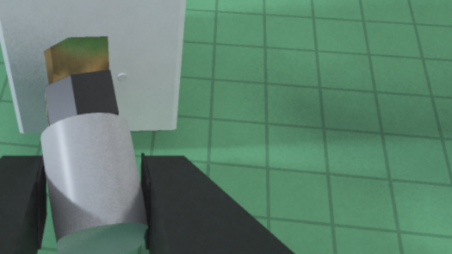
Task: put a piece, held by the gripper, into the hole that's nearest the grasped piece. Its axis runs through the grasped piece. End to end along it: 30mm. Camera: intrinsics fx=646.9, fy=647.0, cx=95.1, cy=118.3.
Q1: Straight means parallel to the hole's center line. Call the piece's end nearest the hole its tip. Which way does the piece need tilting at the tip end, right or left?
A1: Right

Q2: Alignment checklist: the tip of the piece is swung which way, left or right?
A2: left

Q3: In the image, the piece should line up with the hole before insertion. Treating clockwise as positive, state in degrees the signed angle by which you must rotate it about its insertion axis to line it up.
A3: -3°

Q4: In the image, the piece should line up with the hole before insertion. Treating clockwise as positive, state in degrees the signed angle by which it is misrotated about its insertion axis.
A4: +3°

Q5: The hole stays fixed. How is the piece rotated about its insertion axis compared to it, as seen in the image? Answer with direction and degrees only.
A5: clockwise 3 degrees

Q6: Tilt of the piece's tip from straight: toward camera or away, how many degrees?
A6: Toward, 17°

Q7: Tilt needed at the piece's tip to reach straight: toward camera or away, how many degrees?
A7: Away, 17°

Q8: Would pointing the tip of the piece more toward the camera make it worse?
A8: Yes

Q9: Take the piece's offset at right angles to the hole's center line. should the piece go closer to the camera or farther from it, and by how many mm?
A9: farther from the camera, 2.2 mm
